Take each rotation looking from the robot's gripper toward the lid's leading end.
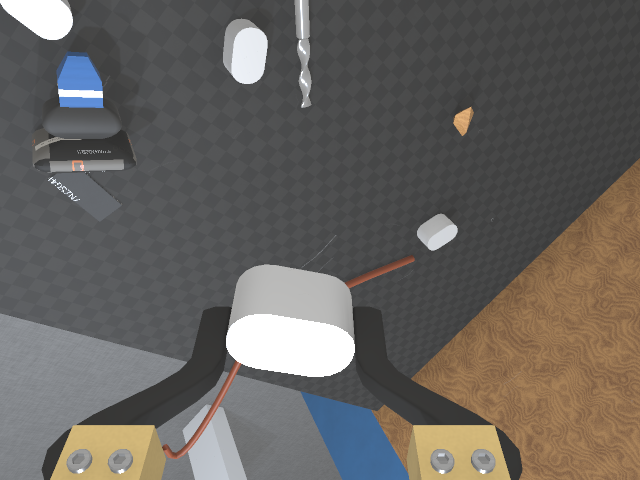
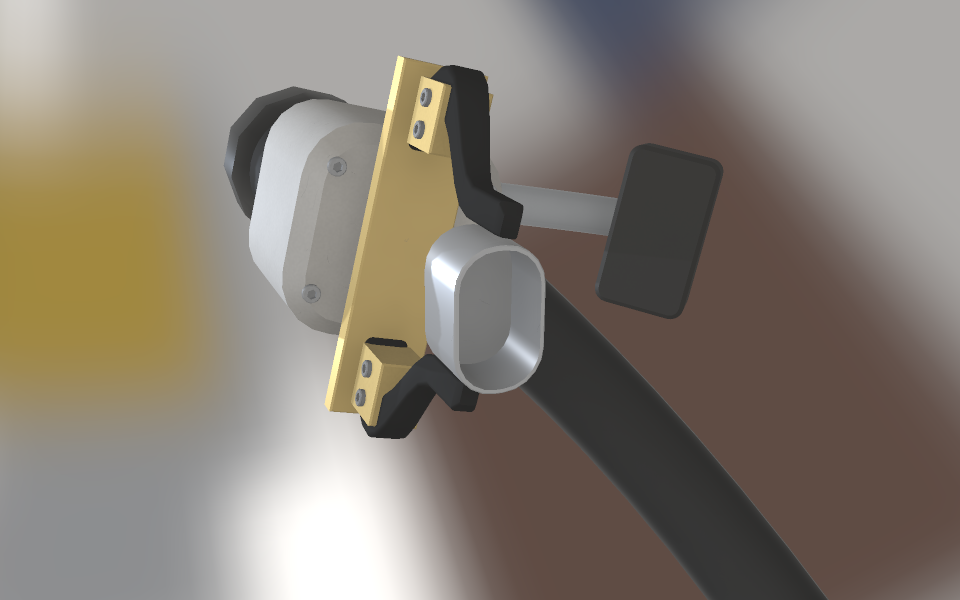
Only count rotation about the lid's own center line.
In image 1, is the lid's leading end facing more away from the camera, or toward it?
away
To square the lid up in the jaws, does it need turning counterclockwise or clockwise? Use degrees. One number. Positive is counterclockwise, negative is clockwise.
13
